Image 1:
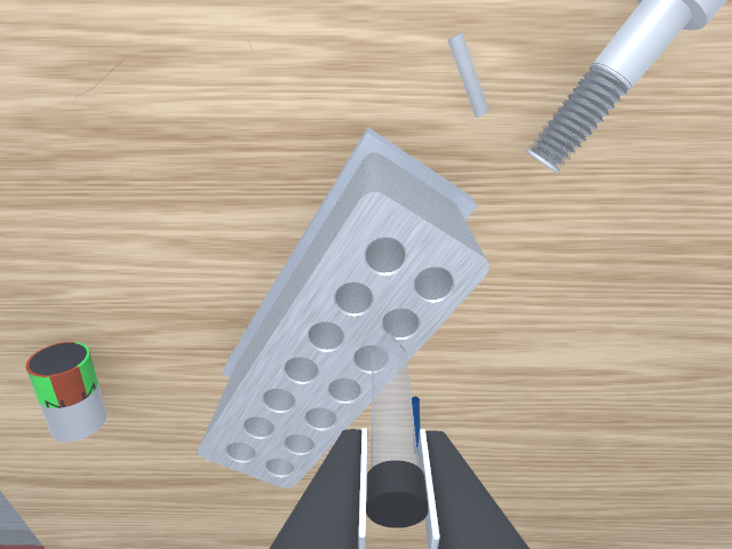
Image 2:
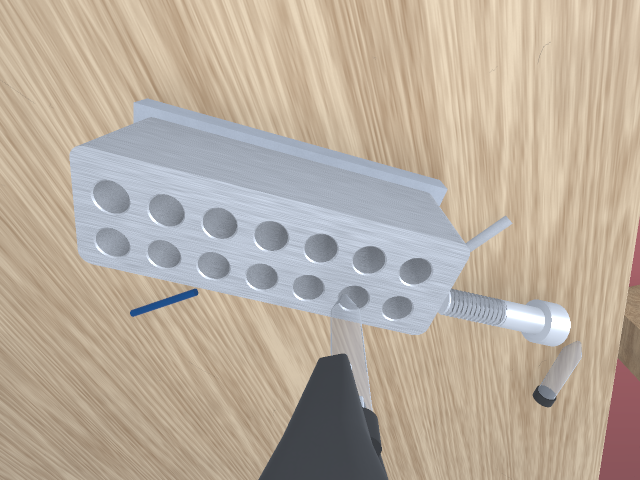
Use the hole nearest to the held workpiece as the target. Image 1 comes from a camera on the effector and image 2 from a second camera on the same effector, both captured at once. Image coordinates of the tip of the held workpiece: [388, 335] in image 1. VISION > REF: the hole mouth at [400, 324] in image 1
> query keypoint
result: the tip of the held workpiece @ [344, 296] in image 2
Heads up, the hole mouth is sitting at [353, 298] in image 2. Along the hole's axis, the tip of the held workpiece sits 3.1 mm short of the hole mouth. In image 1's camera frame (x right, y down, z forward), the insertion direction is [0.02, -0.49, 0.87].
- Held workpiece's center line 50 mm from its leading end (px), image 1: [393, 443]
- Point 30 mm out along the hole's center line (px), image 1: [405, 377]
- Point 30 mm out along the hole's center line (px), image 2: [358, 346]
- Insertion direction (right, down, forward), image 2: [0.02, -0.49, 0.87]
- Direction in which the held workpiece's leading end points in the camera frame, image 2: [0.02, -0.49, 0.87]
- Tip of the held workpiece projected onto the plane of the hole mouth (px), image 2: [343, 292]
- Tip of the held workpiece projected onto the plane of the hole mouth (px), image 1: [388, 331]
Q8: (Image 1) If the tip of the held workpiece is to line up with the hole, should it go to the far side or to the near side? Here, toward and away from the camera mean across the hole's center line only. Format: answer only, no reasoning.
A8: Near side
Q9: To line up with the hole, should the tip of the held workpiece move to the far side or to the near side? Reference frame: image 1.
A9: Near side
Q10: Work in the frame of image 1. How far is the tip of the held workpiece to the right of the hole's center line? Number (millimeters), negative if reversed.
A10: -5
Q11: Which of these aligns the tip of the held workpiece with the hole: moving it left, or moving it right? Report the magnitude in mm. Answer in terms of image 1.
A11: Right, 5 mm
